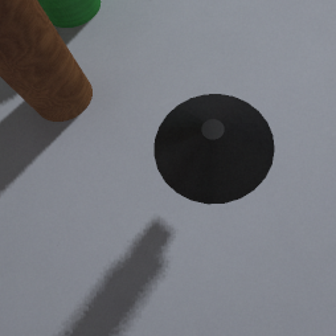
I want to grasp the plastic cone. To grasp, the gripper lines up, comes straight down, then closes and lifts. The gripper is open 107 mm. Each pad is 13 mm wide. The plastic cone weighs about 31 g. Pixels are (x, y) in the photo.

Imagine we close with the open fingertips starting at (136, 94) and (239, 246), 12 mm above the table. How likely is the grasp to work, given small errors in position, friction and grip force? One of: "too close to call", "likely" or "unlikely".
unlikely
